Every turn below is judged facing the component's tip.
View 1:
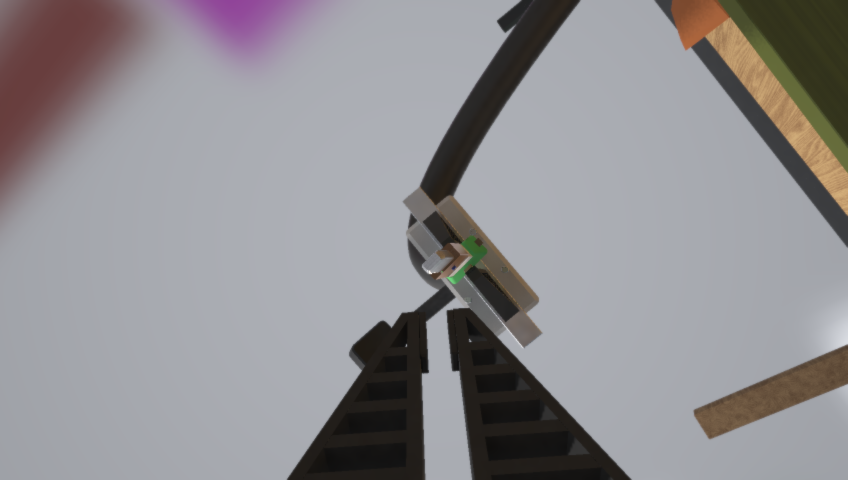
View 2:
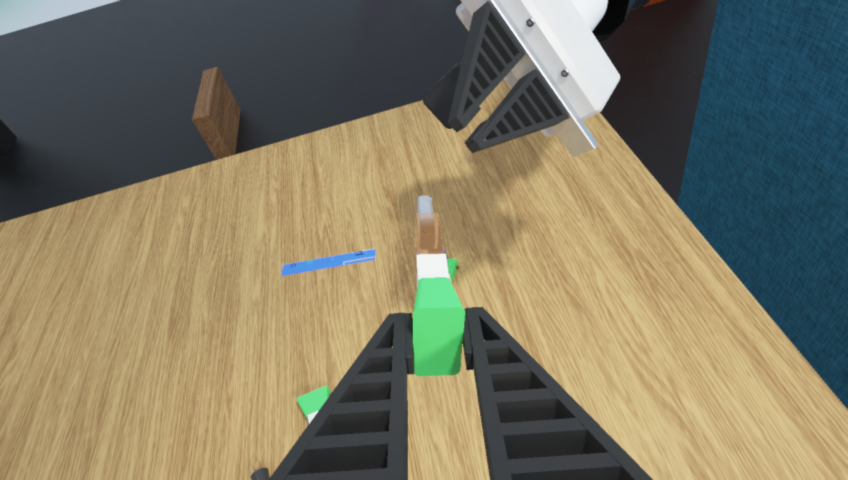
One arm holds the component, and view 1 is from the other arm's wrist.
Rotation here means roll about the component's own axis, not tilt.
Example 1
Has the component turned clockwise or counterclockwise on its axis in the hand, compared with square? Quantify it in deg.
4° counterclockwise
